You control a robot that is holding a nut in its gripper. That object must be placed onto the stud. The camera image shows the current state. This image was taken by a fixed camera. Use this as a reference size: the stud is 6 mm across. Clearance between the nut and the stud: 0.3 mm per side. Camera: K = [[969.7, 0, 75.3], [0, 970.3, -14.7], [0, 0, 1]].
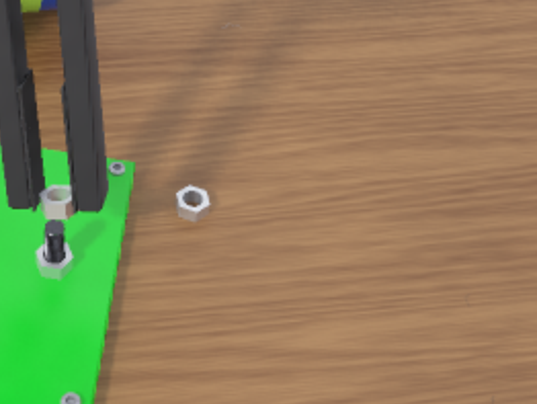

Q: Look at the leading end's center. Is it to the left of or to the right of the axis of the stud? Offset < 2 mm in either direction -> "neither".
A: neither
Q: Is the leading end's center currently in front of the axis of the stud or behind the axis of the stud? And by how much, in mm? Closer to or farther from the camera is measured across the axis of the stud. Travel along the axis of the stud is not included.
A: In front, 2.8 mm
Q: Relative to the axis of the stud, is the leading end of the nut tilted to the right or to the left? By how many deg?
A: Right, 6°
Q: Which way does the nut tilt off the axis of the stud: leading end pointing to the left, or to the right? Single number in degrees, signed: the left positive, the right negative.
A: -6
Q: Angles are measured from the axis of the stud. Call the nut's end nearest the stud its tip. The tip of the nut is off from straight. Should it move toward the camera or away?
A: away
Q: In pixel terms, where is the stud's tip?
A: (54, 226)
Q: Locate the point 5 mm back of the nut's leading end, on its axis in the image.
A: (58, 194)
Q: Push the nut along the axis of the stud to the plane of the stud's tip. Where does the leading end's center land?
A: (59, 234)
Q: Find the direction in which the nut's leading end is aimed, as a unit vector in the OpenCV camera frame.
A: [0.09, 0.94, 0.33]
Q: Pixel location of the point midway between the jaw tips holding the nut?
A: (59, 201)
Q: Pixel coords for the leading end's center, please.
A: (60, 210)
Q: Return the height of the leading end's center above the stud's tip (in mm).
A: 10.0 mm
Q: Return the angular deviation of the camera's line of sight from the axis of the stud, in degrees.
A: 40°
